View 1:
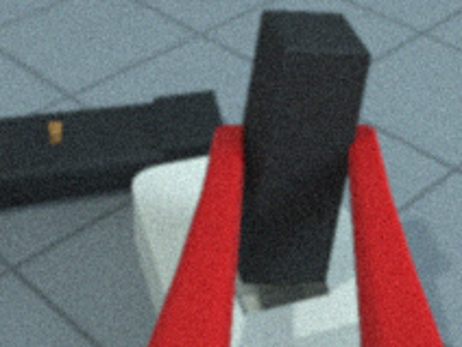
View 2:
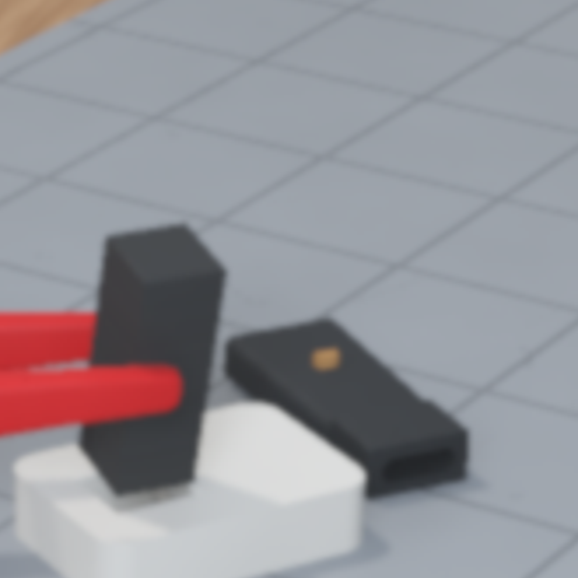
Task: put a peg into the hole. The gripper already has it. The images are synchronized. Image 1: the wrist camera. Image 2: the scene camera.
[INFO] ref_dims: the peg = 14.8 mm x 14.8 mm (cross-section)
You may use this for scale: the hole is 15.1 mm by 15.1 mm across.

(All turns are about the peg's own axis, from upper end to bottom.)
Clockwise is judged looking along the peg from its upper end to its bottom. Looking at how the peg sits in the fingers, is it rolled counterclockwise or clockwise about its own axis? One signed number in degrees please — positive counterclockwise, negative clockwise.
16
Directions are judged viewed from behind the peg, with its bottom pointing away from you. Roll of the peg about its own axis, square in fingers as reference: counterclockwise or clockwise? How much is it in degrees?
Counterclockwise, 16°
